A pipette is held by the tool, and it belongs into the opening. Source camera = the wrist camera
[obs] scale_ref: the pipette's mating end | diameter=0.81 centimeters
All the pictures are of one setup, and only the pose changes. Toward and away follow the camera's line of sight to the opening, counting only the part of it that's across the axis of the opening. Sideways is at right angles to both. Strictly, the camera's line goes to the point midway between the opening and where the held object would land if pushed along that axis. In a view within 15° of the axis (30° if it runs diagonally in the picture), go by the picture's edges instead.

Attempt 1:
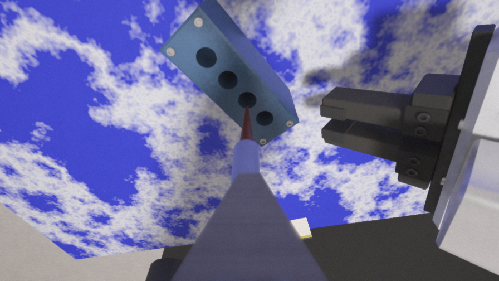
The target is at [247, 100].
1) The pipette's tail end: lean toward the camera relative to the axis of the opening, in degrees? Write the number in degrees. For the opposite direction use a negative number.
0

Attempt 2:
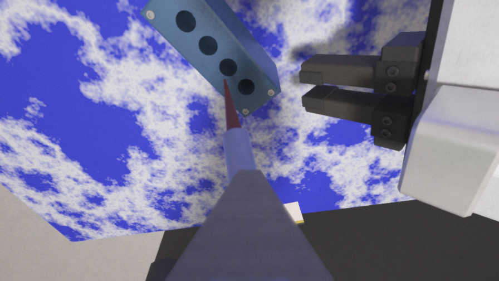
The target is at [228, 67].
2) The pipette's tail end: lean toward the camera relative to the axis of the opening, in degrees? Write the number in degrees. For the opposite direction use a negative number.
-11

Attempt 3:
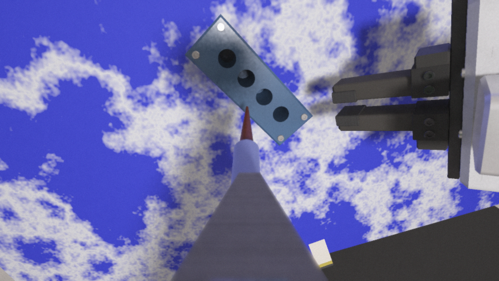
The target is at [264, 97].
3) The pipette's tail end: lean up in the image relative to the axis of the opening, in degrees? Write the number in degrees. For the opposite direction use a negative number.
-13

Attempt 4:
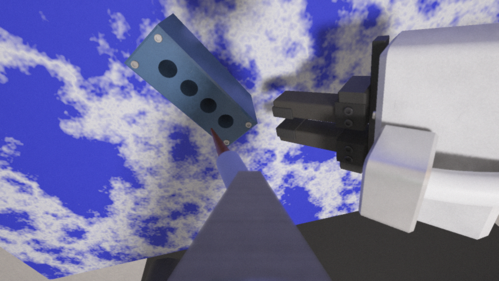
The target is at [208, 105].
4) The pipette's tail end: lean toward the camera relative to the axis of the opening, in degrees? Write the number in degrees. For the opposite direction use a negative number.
10

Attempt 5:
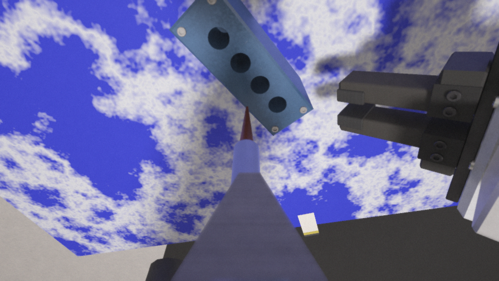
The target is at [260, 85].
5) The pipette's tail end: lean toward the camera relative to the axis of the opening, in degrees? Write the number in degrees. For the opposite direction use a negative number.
0

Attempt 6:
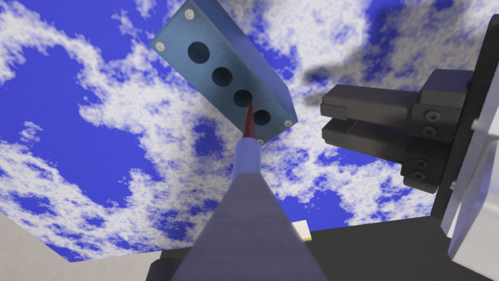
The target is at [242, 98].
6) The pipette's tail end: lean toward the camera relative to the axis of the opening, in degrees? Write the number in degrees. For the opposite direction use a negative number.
-2

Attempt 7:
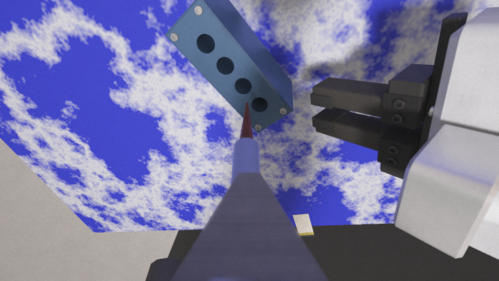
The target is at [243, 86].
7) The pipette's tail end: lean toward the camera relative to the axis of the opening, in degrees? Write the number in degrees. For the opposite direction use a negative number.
0

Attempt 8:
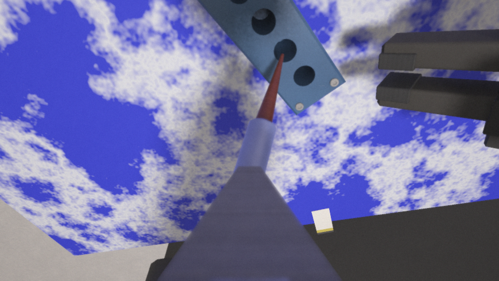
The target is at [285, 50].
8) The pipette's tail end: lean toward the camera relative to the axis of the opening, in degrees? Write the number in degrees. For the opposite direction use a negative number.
-20
